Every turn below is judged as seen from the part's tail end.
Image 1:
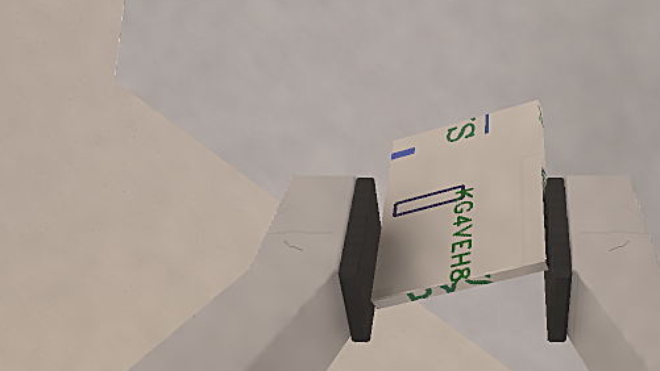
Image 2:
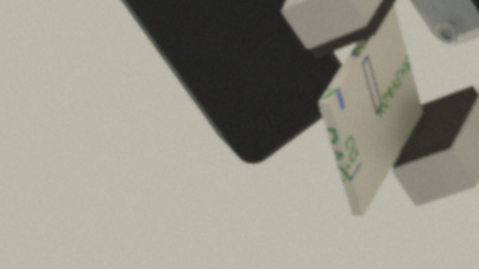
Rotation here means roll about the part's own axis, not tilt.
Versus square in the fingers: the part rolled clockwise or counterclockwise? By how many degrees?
counterclockwise, 20°
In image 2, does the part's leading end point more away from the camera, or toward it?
toward
